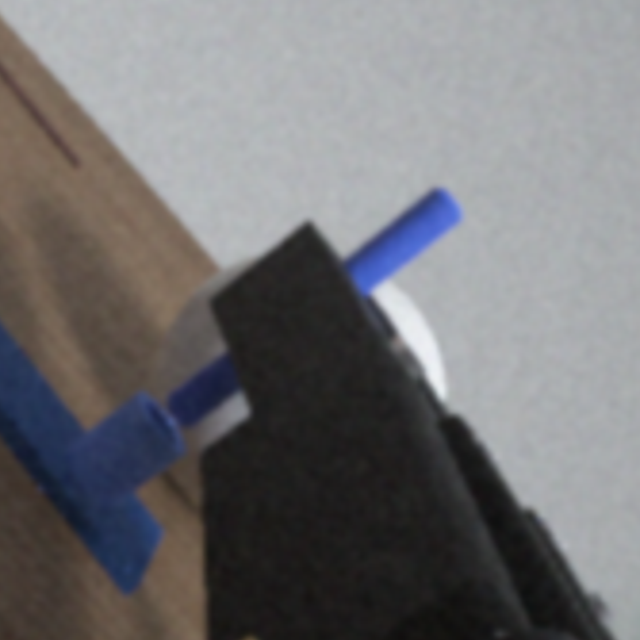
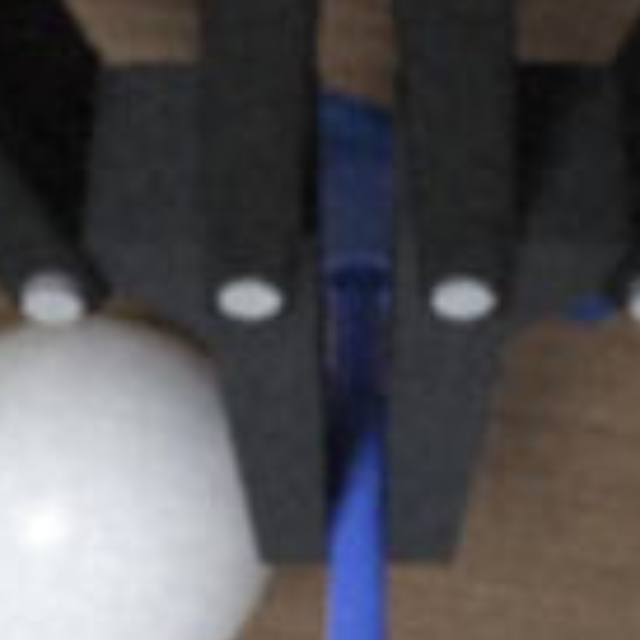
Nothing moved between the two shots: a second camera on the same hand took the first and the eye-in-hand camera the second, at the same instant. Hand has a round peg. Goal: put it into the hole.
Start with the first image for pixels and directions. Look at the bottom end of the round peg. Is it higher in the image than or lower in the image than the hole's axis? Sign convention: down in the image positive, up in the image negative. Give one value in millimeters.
+0.2
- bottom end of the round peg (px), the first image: [174, 415]
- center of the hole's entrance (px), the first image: [162, 422]
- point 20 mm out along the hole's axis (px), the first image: [272, 339]
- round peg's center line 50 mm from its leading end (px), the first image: [453, 199]
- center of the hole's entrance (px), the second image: [358, 282]
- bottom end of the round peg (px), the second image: [356, 296]
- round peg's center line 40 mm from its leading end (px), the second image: [356, 620]
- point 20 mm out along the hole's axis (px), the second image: [358, 433]
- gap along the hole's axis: 2.0 mm
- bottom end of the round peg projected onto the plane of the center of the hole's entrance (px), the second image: [356, 282]
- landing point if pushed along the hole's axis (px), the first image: [163, 423]
